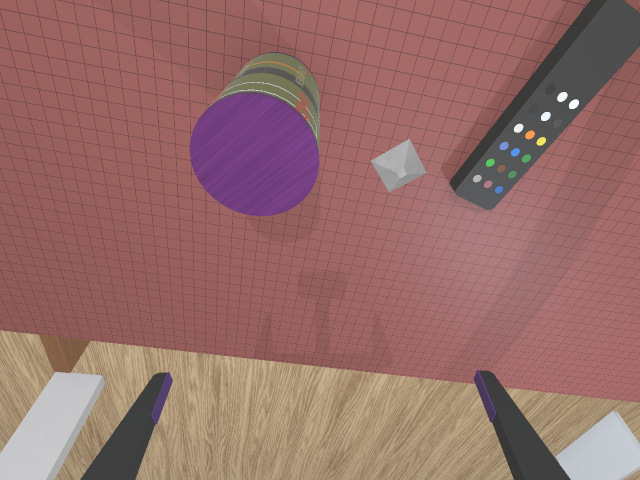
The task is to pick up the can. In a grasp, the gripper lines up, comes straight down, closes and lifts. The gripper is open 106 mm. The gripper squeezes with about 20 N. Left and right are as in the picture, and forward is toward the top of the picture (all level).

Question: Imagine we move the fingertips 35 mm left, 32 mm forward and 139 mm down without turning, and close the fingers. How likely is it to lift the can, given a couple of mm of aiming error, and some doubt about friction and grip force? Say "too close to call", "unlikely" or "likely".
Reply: likely

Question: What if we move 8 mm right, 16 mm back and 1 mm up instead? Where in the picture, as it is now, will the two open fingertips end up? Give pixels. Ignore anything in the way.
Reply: [202, 403] and [487, 401]

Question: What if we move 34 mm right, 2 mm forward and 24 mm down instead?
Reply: [273, 319] and [540, 318]

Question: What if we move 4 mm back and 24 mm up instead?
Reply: [149, 454] and [499, 452]

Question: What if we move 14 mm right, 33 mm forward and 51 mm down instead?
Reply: [228, 218] and [486, 215]

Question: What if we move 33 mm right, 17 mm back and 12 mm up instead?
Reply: [264, 435] and [568, 434]

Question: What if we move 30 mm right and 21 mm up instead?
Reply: [246, 438] and [598, 436]

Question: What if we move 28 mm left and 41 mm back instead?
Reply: [126, 433] and [381, 432]
